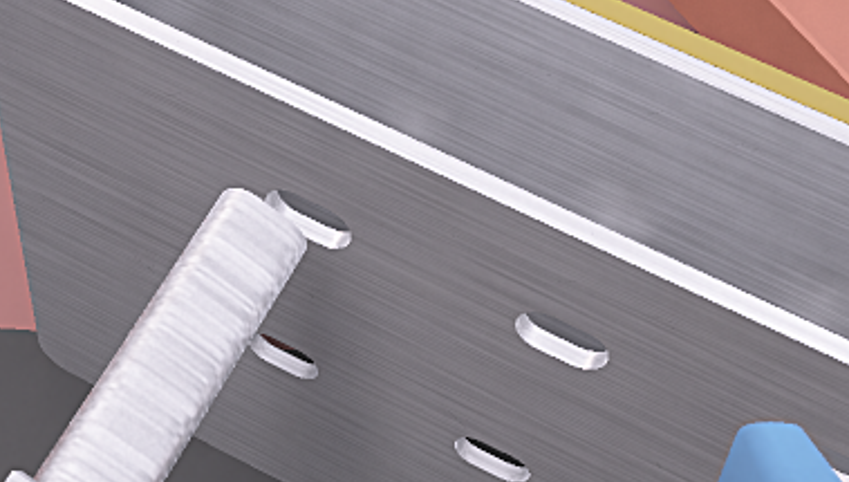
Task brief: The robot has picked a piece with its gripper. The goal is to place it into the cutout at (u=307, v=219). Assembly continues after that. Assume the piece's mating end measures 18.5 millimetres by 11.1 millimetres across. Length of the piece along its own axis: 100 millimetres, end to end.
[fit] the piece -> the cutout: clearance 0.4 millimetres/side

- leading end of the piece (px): [263, 222]
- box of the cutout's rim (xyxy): [266, 189, 350, 248]
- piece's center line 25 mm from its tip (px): [198, 325]
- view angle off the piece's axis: 57°
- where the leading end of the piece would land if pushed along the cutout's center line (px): [309, 152]
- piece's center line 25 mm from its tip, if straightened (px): [197, 324]

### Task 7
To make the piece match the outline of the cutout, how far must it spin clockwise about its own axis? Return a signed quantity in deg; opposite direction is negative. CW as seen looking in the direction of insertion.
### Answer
-19

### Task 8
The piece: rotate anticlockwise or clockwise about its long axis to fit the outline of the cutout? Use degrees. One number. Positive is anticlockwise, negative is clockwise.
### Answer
19

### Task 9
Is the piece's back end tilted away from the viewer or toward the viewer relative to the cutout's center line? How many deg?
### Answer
0°

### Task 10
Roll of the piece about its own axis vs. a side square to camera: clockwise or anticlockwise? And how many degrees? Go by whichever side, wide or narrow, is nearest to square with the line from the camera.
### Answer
5° clockwise

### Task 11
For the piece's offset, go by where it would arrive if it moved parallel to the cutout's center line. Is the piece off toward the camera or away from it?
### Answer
toward

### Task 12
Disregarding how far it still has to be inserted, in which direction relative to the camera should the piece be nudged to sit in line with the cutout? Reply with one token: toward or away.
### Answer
away
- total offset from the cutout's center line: 19.8 mm
